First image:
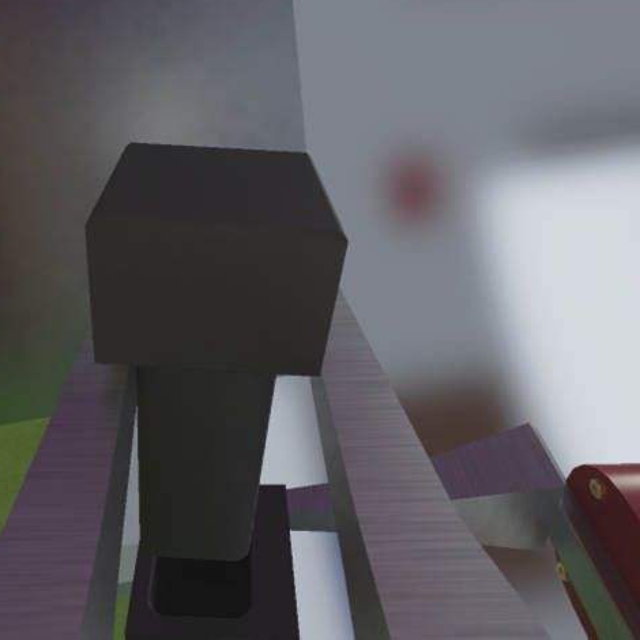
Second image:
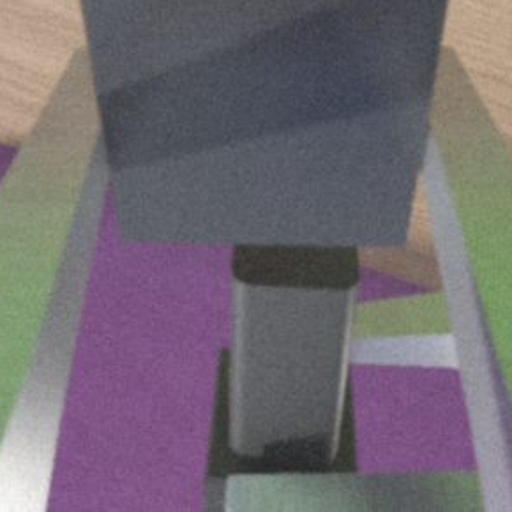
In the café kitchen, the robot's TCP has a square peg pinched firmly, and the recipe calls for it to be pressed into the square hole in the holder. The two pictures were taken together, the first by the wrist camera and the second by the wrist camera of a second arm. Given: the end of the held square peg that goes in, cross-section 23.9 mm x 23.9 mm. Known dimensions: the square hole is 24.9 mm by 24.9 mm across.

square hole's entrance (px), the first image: (201, 564)
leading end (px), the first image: (196, 508)
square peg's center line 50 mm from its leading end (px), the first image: (207, 333)
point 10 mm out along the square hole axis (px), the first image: (200, 542)
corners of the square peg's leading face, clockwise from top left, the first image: (150, 462), (246, 467), (250, 562), (137, 555)
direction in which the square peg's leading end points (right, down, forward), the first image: [-0.05, 0.86, 0.51]
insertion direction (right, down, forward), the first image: [0.04, 0.85, 0.53]
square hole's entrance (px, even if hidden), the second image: (288, 135)
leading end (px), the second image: (295, 238)
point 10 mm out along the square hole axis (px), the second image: (287, 177)
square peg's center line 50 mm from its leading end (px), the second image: (284, 397)
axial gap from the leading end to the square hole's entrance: 27 mm
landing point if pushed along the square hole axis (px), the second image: (299, 135)
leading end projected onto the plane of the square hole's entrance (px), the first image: (201, 572)

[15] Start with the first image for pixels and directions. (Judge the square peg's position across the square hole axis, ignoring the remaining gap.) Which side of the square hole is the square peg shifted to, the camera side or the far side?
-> The camera side, 2 mm.

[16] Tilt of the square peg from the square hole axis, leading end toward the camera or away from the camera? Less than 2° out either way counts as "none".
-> none

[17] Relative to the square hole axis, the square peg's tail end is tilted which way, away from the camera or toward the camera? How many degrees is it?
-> away, 1°

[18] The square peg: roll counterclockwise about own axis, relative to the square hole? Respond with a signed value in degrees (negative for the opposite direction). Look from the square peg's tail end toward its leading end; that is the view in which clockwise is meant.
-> +1

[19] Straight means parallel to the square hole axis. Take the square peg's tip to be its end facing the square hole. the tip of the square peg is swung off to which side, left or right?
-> left

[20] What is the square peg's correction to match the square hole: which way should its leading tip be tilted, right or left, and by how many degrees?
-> Right, 5 degrees

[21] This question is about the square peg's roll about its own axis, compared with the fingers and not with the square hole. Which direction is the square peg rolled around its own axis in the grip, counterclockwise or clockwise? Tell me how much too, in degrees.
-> clockwise, 1°

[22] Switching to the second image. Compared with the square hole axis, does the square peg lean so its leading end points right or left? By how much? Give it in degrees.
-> right, 1°
